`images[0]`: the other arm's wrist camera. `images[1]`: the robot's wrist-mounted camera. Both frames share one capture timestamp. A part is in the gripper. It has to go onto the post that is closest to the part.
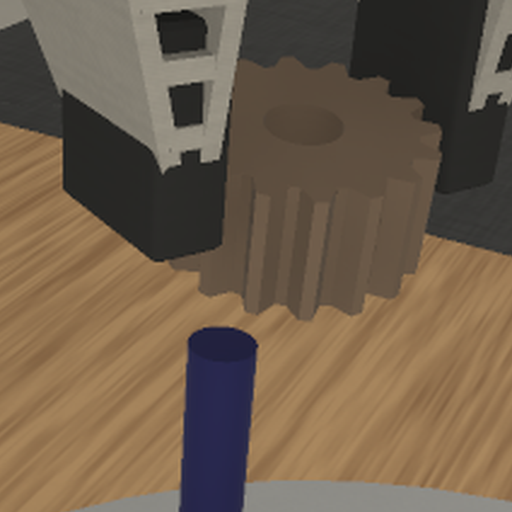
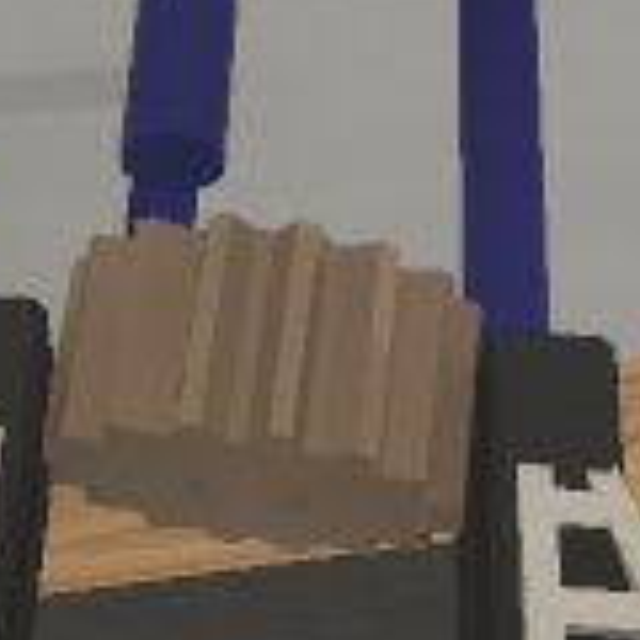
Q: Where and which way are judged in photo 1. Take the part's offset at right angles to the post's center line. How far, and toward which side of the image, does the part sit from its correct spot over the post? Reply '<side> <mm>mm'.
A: right 6mm

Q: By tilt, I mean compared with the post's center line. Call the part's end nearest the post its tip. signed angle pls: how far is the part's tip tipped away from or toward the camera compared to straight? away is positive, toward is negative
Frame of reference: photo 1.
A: +8.6°

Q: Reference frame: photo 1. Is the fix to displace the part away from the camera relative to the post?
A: No
